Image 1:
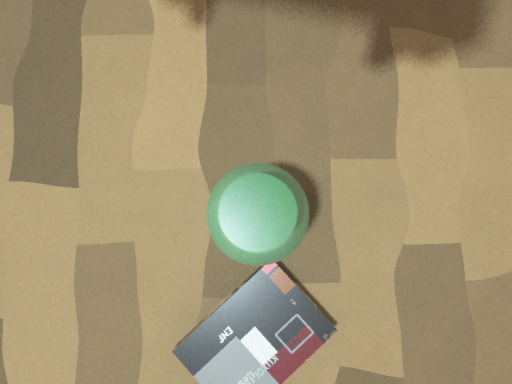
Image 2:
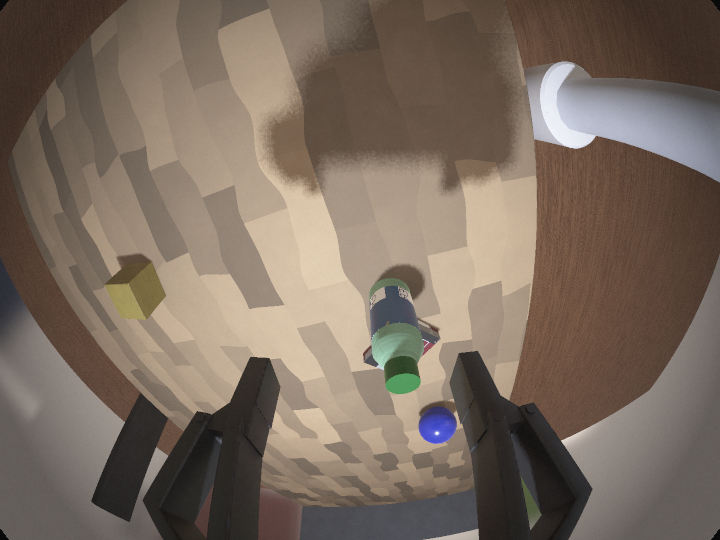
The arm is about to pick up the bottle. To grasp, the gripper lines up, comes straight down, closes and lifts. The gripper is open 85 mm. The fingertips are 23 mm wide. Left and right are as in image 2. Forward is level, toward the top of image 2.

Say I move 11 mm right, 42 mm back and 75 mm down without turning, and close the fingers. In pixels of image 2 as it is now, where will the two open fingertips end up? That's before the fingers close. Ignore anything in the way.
(320, 331) and (430, 328)

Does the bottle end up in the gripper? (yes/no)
no

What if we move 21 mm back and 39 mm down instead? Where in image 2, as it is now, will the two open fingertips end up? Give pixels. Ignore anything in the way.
(295, 345) and (430, 342)

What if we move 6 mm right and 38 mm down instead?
(299, 322) and (446, 317)

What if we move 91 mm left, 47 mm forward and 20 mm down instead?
(123, 268) and (252, 262)
